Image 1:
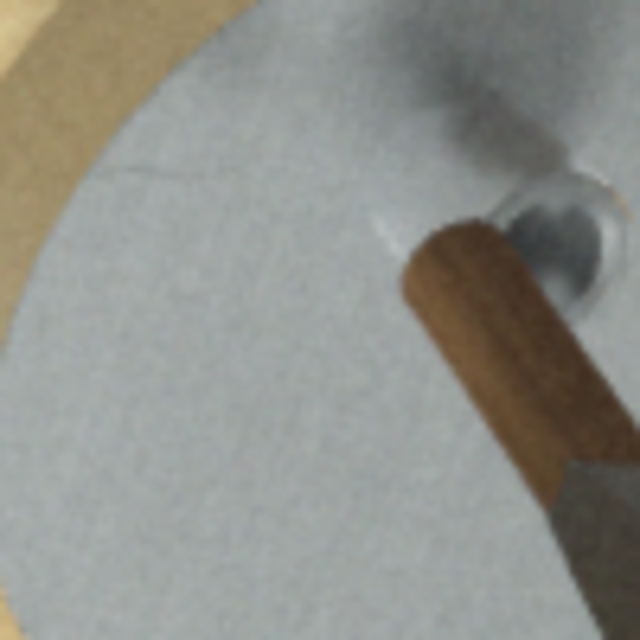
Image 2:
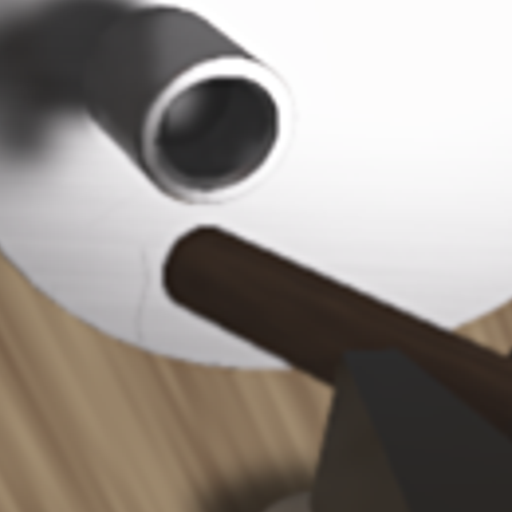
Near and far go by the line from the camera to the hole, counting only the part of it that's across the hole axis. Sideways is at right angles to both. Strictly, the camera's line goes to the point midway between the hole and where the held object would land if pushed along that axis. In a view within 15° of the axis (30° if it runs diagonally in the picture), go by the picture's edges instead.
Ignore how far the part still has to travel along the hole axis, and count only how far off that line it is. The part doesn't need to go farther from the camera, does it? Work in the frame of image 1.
Yes, it does.
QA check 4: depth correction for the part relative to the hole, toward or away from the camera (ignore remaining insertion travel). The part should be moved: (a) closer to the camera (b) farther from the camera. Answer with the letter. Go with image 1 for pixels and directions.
b
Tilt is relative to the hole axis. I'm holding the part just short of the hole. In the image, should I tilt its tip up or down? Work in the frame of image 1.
Down
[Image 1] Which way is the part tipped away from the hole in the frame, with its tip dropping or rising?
rising
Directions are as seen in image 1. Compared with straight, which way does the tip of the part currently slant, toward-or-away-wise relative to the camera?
Toward the camera
